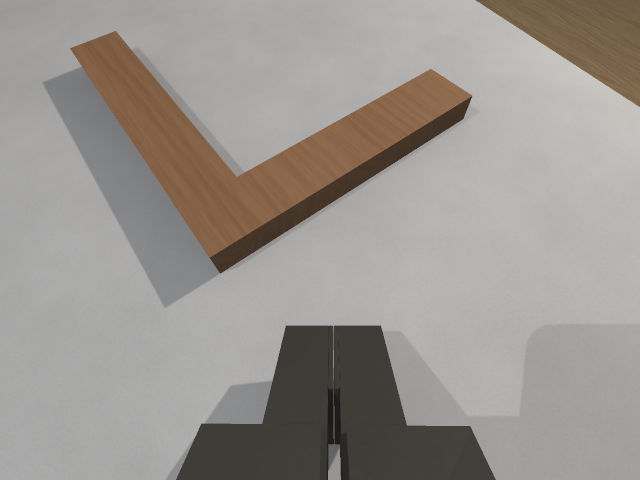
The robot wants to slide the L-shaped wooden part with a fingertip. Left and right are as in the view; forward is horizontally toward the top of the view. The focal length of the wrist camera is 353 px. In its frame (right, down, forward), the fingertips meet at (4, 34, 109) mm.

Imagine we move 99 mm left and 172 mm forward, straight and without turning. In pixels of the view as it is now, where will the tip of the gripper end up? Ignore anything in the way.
(151, 40)

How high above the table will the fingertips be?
8 mm

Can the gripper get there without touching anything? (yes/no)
no

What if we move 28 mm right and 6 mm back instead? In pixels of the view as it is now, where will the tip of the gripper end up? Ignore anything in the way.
(428, 368)

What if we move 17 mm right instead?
(389, 348)

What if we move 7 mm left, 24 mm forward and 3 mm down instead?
(312, 282)
